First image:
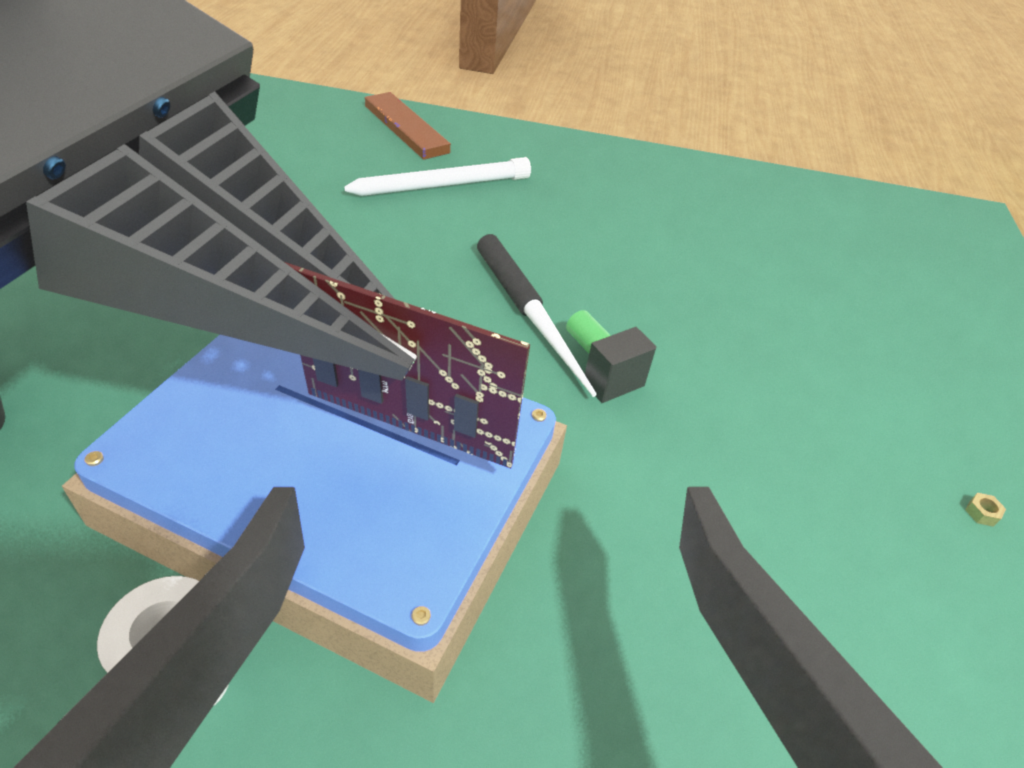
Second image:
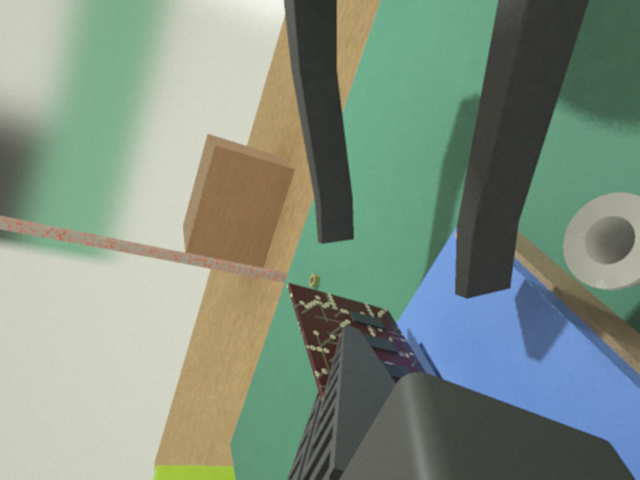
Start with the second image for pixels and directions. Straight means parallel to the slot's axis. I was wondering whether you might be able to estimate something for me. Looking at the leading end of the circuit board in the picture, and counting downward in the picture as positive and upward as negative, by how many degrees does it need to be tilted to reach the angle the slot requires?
-3.9°
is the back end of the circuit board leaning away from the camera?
no
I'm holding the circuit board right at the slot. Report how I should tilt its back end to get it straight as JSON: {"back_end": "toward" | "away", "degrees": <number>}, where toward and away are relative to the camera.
{"back_end": "away", "degrees": 1.6}
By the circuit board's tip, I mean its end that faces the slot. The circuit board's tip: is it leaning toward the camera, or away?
away
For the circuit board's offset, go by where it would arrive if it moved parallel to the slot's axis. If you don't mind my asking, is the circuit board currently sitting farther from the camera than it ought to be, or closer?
farther
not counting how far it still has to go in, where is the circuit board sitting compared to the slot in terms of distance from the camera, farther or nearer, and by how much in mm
farther, 9.8 mm
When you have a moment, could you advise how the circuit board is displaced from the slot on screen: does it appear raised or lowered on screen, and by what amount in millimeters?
Raised, 14.9 mm
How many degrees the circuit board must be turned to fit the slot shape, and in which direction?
3.5° clockwise
